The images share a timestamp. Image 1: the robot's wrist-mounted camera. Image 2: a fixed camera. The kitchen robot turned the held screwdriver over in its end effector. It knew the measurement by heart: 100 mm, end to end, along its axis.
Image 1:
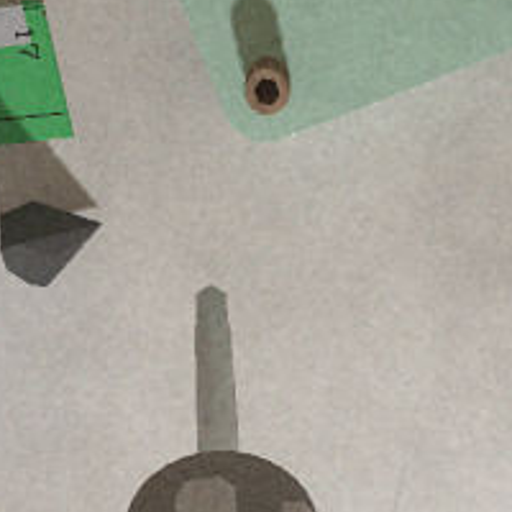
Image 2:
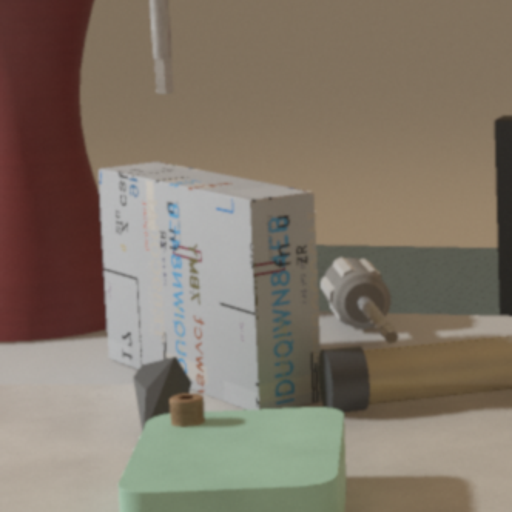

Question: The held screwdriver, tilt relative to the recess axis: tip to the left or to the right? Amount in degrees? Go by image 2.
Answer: 1° right
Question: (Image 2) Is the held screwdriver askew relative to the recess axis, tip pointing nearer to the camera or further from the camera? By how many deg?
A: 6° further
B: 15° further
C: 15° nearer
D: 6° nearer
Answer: A
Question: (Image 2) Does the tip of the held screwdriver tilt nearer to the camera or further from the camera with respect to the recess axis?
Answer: Further
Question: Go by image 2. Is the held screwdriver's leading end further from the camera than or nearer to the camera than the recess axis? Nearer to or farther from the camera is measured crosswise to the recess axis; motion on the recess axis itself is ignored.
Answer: Further
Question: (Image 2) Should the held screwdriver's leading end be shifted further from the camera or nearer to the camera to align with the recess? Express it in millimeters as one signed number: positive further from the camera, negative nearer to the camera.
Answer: -6.5
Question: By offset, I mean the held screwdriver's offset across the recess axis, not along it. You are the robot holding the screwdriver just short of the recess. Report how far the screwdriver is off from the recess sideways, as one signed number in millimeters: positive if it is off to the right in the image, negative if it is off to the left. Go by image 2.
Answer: -1.7 mm
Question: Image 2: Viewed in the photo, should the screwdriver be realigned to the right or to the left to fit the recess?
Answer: Right
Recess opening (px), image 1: [266, 91]
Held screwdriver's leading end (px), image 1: [211, 300]
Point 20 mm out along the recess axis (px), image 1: [262, 124]
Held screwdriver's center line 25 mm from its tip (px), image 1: [215, 377]
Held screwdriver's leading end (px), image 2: [165, 92]
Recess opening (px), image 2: [186, 397]
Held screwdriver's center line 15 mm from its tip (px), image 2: [161, 39]
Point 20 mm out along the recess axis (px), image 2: [183, 327]
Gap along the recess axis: 85.4 mm
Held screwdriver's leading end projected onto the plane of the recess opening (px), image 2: [180, 391]
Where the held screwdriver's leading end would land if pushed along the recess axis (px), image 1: [243, 115]
